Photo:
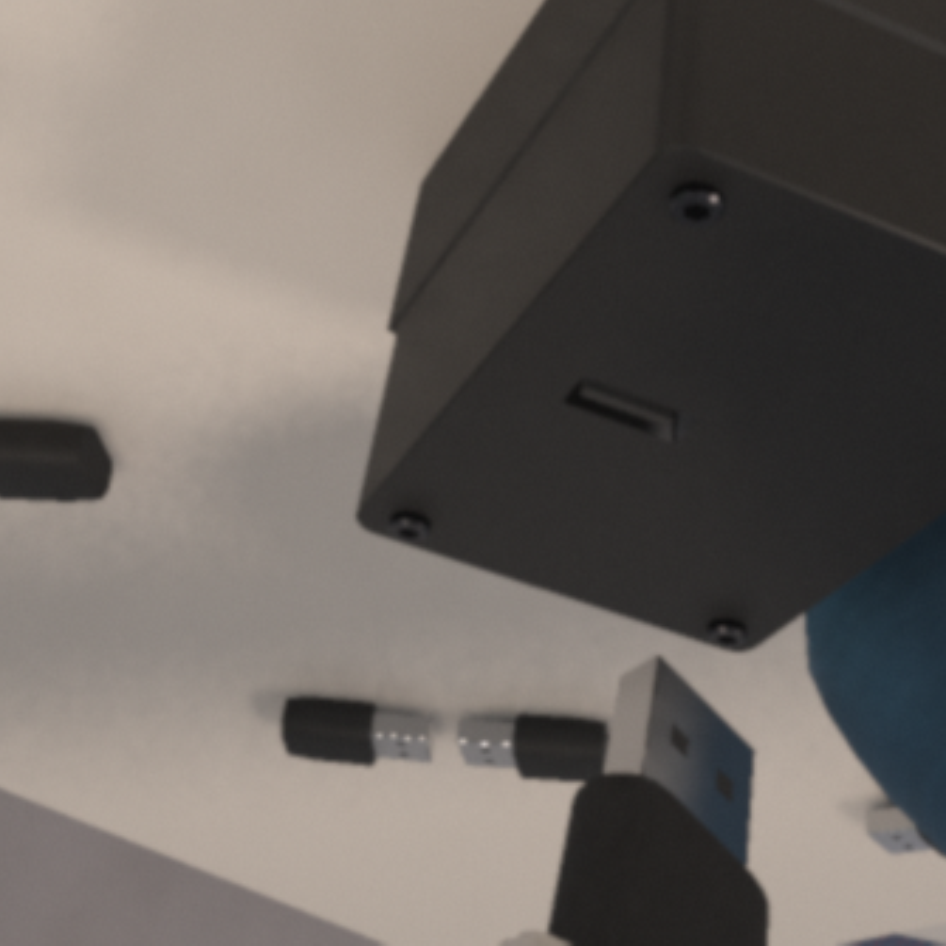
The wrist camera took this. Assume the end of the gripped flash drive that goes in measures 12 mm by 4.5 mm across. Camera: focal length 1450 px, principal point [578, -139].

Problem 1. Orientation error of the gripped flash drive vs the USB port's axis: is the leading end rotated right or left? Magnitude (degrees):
Right, 4 deg
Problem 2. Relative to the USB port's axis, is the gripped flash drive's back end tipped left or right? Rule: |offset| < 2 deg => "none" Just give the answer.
Left
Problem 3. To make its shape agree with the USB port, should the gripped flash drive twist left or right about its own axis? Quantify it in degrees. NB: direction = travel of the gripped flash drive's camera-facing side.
Left, 18 deg
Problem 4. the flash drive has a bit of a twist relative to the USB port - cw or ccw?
cw
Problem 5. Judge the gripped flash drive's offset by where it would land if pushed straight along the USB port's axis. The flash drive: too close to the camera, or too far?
Too close
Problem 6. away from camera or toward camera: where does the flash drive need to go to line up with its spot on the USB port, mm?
away from camera, 0.8 mm
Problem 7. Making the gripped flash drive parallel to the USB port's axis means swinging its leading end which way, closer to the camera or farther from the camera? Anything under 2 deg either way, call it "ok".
Closer
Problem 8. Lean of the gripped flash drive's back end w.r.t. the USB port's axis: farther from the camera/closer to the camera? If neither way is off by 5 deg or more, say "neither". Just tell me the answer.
Closer
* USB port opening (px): [630, 410]
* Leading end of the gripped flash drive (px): [687, 711]
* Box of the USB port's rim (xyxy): [560, 376, 700, 443]
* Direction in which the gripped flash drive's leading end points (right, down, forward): [0.17, -0.31, 0.94]
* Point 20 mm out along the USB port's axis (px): [614, 621]
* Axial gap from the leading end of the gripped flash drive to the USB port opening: 26.9 mm
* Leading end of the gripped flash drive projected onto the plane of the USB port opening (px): [698, 411]
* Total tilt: 20 deg
